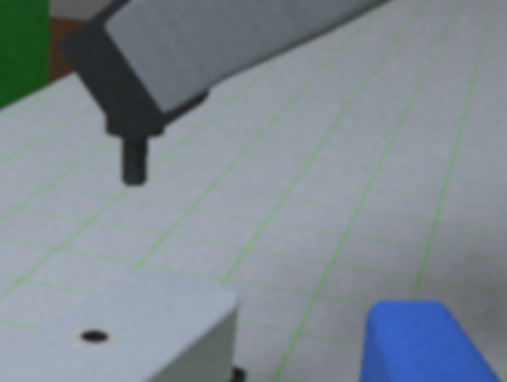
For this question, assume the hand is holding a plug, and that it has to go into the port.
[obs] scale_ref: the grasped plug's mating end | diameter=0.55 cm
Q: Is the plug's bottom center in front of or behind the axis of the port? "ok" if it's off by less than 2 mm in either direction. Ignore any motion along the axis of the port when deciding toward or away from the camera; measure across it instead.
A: behind

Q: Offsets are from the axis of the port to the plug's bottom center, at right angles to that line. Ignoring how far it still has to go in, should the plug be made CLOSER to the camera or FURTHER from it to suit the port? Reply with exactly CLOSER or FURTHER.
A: CLOSER
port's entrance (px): (94, 336)
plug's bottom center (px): (134, 184)
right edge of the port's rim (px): (108, 337)
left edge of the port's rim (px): (80, 335)
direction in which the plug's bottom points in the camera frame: [-0.01, 0.93, 0.36]
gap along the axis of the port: 30.3 mm
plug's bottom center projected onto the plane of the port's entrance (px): (127, 315)
